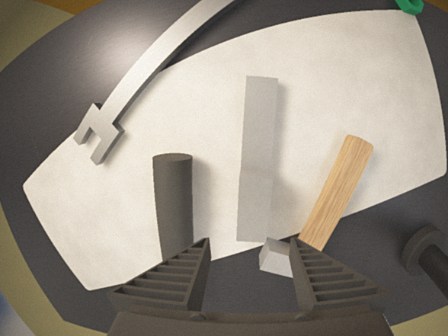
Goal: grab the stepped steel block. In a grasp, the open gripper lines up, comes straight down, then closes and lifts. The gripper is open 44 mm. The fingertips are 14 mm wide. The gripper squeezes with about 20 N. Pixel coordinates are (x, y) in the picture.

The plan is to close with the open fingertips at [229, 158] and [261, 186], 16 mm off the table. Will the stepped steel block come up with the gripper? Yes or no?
No
